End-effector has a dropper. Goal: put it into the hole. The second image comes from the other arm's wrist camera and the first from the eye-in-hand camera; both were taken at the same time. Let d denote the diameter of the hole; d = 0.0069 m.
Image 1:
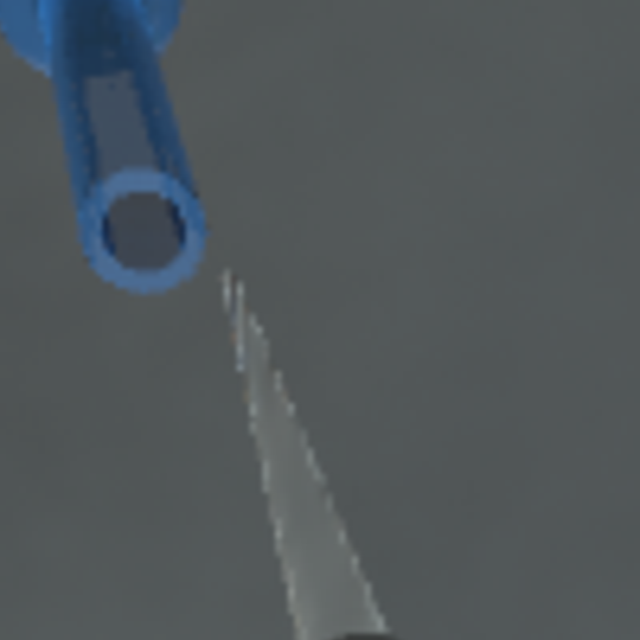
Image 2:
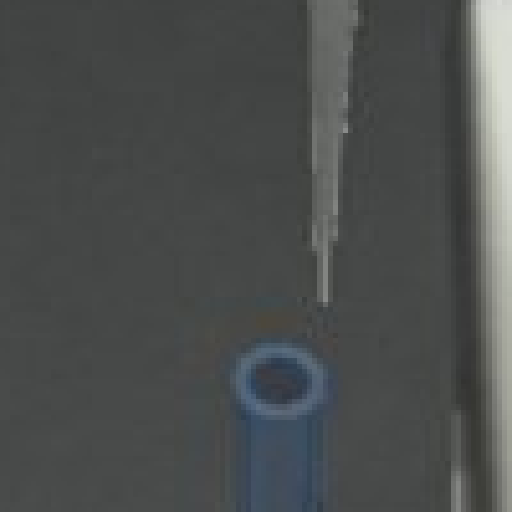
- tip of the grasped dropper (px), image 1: (228, 277)
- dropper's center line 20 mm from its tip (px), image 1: (267, 399)
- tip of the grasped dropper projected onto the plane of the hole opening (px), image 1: (214, 229)
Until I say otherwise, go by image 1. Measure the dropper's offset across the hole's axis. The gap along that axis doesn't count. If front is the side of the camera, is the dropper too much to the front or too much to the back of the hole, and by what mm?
Too much to the back, 1.1 mm.
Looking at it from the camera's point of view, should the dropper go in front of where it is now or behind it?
front
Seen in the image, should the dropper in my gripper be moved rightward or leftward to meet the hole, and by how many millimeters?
Leftward, 5.7 mm
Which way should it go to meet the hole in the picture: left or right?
Left
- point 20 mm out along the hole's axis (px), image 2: (280, 254)
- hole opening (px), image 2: (279, 381)
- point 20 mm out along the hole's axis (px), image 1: (170, 345)
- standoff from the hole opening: 9.2 mm
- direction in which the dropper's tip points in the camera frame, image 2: [0.01, 0.78, 0.62]
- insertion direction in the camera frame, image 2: [0.01, 0.78, 0.63]
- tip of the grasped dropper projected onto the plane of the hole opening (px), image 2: (321, 356)
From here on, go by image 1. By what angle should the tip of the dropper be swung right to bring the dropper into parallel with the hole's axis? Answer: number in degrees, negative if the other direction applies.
0
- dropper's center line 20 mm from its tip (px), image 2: (327, 165)
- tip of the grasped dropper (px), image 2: (322, 300)
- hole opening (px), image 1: (143, 232)
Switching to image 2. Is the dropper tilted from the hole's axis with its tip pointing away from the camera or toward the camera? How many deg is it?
0°
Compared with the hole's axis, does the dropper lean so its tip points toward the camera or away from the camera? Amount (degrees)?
0°
